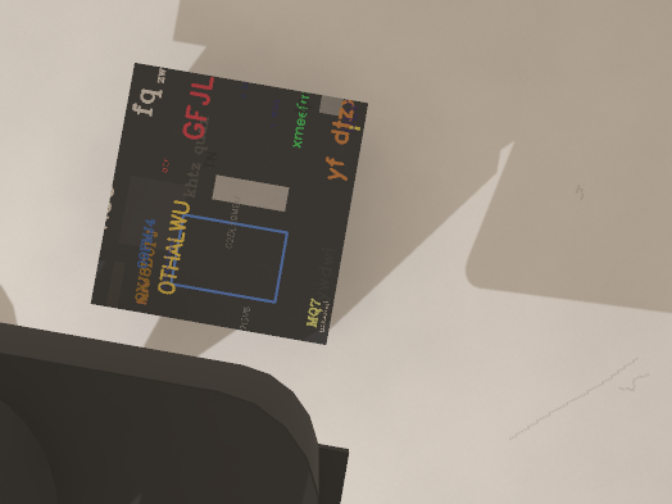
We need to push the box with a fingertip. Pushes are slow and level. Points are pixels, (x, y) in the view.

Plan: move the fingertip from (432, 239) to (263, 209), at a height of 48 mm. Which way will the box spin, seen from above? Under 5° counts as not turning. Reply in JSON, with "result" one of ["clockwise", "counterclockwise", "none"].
{"result": "none"}
